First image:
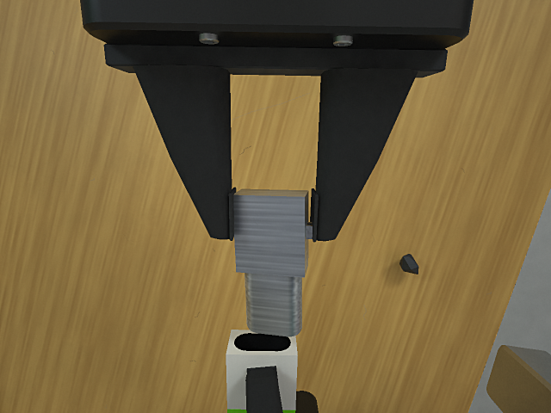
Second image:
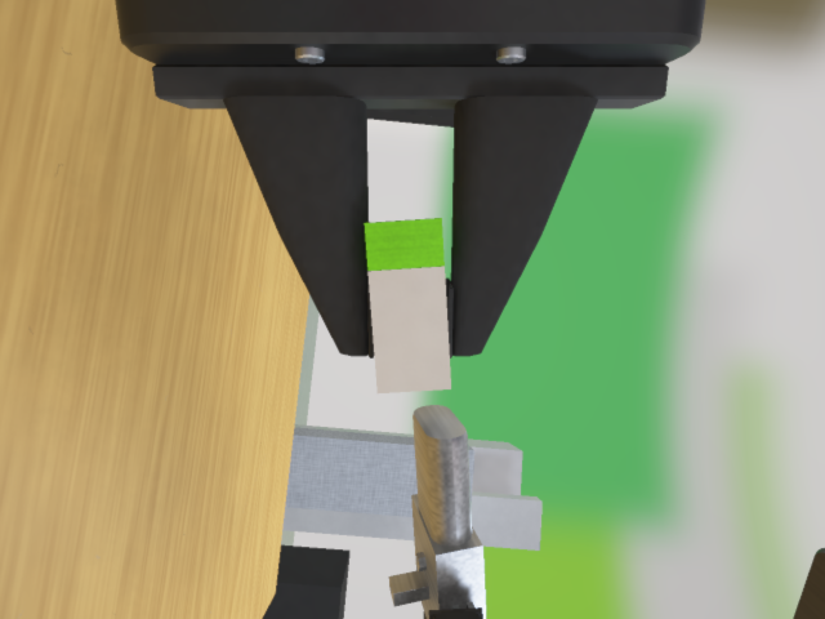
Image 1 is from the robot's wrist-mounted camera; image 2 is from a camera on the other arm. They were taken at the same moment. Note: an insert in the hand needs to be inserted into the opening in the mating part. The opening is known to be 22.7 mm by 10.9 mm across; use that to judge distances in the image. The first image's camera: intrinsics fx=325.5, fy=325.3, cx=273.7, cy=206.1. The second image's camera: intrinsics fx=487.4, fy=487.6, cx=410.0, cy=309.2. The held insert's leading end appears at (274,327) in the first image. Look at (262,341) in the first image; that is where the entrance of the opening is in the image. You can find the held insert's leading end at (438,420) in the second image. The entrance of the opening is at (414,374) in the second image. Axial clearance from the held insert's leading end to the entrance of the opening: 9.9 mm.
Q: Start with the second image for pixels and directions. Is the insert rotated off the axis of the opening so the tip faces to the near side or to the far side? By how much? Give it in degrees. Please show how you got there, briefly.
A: Tip at (438,420)
30 mm back along its center line: (445,540)
If it were straight, that would be at (445,542)
The difference has a component of 2.8 px to the far side
At about 2.57 px/mm, that's 2.8 / 2.57 = 1.1 mm
Its rear end leans asin(1.1 / 30) = 2° that way, so its tip points to the near side
Final answer: near side, 2°

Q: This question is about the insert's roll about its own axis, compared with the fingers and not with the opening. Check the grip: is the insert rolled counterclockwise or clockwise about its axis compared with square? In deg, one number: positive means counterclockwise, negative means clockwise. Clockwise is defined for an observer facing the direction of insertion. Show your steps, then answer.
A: Across its tip, its midline runs from (419,423) to (457,417)
Square in the fingers, that would run from (418,421) to (458,419)
So it's rolled about 12° clockwise
Final answer: -12

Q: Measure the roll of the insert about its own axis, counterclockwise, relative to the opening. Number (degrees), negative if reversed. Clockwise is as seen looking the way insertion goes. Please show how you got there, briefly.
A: Across its tip, its midline runs from (419,423) to (457,417)
Matched to the opening, that would run from (418,421) to (458,419)
So it's rolled about 12° clockwise
Final answer: -12

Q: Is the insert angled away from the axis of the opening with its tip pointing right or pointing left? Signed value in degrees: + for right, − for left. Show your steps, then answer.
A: Tip at (438,420)
30 mm back along its center line: (445,540)
If it were straight, that would be at (445,542)
The difference has a component of 0.2 px left
At about 4.23 px/mm, that's 0.2 / 4.23 = 0.0 mm
Its rear end leans asin(0.0 / 30) = 0° that way
Final answer: 0

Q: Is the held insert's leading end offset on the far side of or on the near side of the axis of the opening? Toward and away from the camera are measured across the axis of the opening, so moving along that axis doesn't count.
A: near side
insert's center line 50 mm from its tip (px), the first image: (271,198)
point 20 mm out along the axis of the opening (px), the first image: (262,296)
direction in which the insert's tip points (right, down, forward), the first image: [0.02, 0.97, 0.24]
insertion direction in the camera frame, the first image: [-0.02, 0.97, 0.25]
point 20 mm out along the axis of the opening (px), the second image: (419,455)
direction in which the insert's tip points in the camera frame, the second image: [-0.06, -0.98, -0.17]
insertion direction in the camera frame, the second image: [-0.06, -0.99, -0.13]
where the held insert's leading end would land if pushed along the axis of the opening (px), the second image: (435,378)
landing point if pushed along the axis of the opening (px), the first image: (273,350)
